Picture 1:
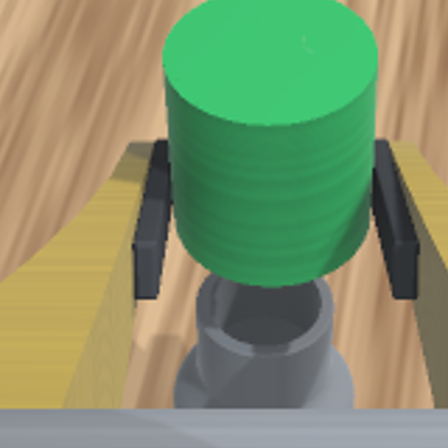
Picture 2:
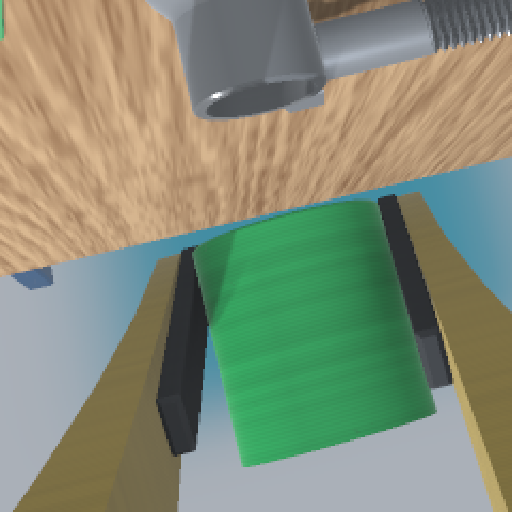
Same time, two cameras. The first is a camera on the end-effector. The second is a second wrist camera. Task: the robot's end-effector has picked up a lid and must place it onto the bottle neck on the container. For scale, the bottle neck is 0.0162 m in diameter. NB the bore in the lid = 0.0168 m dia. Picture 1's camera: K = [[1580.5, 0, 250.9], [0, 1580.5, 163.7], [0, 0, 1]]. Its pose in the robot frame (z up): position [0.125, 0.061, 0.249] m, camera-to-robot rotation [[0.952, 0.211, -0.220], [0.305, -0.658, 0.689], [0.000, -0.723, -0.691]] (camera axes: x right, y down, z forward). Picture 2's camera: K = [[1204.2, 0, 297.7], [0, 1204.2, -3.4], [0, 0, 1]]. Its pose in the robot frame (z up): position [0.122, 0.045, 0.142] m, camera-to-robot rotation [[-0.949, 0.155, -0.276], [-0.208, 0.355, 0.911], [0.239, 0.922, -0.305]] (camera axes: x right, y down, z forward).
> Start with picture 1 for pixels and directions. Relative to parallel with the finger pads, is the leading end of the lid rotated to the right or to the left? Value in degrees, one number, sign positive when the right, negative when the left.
1
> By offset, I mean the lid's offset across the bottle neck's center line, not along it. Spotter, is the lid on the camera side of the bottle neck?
Yes
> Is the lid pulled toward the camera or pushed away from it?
pulled
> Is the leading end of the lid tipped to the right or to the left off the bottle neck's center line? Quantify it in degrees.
1° right
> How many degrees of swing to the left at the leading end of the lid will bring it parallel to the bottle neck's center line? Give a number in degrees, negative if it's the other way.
1
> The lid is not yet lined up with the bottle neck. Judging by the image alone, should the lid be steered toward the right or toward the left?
Toward the left
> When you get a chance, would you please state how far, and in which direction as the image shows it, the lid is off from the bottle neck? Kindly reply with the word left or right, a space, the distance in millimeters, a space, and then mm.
right 0.7 mm
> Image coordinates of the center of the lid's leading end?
(272, 215)
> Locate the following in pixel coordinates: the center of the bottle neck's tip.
(264, 302)
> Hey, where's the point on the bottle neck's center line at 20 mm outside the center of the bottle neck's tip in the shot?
(266, 179)
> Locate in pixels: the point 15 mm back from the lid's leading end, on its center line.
(271, 113)
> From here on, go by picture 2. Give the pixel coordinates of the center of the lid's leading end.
(285, 227)
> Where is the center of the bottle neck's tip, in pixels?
(261, 99)
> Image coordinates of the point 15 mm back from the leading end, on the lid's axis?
(320, 361)
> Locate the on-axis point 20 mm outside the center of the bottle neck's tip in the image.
(302, 268)
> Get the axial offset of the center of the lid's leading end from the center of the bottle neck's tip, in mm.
15.1
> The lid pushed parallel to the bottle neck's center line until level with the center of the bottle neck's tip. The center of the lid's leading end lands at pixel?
(254, 99)
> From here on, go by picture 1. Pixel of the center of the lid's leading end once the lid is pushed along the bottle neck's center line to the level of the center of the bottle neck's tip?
(271, 306)
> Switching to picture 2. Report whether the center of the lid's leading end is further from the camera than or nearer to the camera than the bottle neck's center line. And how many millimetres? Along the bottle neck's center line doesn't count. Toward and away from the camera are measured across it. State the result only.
0.6 mm nearer
